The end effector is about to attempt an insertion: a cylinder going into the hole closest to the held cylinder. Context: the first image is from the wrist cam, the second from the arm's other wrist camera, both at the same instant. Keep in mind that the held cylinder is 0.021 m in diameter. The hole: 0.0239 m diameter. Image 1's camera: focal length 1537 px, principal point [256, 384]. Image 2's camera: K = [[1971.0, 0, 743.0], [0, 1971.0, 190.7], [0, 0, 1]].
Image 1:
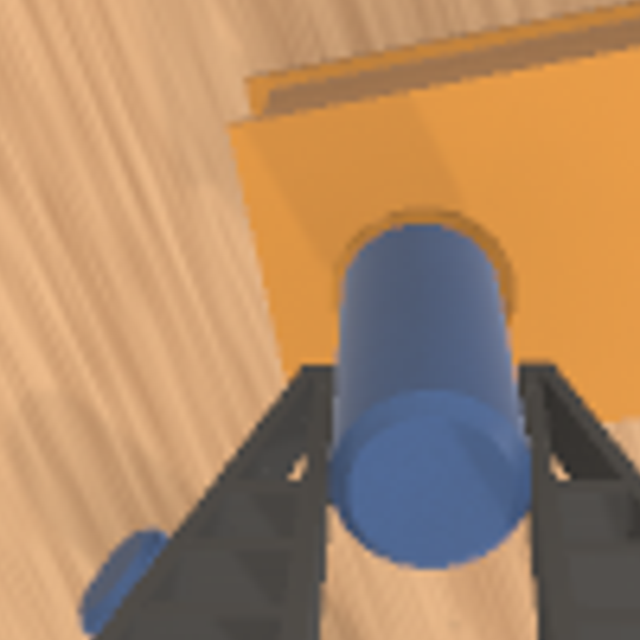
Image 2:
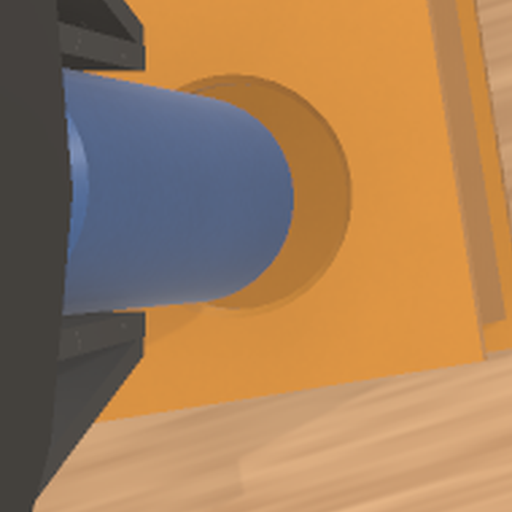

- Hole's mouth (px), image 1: [422, 296]
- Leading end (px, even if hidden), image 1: [419, 292]
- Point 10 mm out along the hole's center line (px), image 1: [423, 324]
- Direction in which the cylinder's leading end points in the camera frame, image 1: [0.08, -0.42, 0.90]
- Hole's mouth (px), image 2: [232, 196]
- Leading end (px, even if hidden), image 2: [199, 199]
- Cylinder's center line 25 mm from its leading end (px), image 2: [102, 194]
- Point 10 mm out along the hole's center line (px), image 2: [198, 194]
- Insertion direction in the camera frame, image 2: [0.07, 0.02, 1.00]
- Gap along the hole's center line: 3.9 mm
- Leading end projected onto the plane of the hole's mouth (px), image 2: [212, 200]
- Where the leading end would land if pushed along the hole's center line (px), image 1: [419, 282]

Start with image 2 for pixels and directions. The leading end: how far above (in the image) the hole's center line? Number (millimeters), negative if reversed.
-0.5

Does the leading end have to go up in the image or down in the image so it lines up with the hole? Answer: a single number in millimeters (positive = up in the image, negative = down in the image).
0.5

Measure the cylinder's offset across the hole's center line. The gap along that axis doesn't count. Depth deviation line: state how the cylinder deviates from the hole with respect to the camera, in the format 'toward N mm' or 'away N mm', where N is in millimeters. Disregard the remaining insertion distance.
away 2.1 mm

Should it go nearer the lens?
Yes
